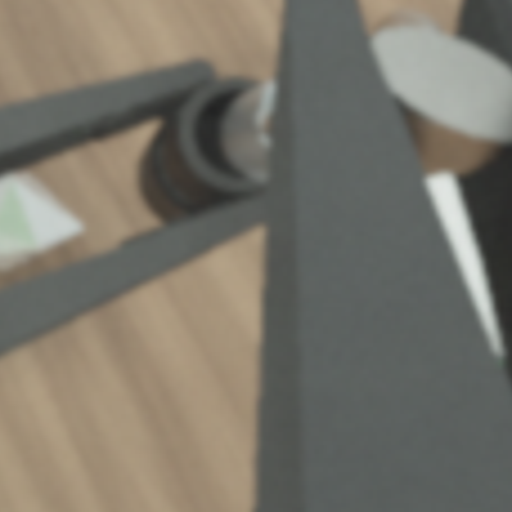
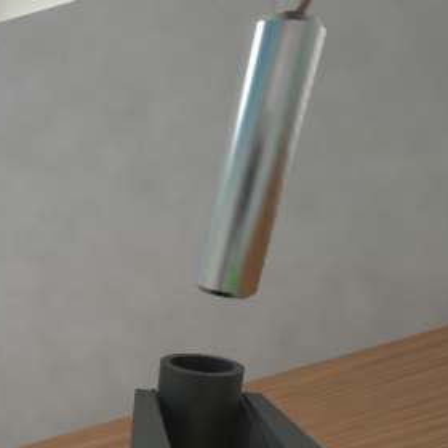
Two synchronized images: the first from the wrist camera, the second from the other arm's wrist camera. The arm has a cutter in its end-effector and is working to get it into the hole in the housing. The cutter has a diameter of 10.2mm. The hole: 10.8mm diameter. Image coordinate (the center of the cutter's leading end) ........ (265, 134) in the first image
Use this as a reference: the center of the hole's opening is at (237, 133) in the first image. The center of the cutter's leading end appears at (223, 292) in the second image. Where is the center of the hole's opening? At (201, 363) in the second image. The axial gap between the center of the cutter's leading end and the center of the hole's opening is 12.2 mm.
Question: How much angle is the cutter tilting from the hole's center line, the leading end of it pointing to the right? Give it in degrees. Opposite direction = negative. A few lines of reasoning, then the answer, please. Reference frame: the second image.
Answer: Leading end at (223, 292)
30 mm back along its center line: (273, 85)
If it were straight, that would be at (250, 87)
The difference has a component of 22.2 px to the right
At about 7.3 px/mm, that's 22.2 / 7.3 = 3.0 mm
Its back end leans asin(3.0 / 30) = 6° that way, so its leading end points to the left
Answer: -6

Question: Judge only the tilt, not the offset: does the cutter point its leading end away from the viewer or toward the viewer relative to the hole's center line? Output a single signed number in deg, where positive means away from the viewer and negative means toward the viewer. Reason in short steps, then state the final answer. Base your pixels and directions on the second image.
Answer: If it were straight, the cutter would be seen about 83° from end-on
It's seen about 80° from end-on
Its back end leans 83 - 80 = 3° toward the viewer, so its leading end points away from the viewer
Answer: +3

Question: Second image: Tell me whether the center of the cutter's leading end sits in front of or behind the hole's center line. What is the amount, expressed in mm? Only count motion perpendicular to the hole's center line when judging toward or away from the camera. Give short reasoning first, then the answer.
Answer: Leading end at (223, 292), hole at (201, 363)
Gap along the axis ≈ 12.2 mm
Pushed straight in, it lands at (214, 363)
Its miss has a component of 1.6 px away from the viewer
Scale that way ≈ 1.46 px/mm
Offset = 1.6 / 1.46 = 1.1 mm
Answer: 1.1 mm behind

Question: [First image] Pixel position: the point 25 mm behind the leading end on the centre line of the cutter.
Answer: (298, 126)

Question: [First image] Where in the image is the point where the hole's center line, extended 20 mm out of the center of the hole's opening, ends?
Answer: (265, 107)

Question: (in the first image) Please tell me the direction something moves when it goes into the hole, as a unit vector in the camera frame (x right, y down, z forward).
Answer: [-0.02, 0.27, 0.96]

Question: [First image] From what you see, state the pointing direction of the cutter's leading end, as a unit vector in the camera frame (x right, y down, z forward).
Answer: [0.03, 0.17, 0.99]

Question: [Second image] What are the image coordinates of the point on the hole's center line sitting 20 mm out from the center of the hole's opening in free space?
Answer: (216, 243)

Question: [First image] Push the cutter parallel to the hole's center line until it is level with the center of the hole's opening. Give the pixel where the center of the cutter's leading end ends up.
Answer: (248, 148)
